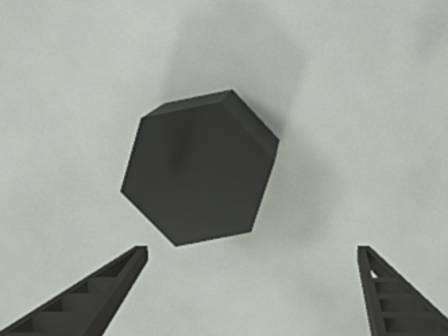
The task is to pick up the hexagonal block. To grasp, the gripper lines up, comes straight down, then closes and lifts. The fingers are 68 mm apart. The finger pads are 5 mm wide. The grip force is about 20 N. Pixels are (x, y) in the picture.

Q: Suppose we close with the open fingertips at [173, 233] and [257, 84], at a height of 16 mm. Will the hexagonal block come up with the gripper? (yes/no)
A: yes
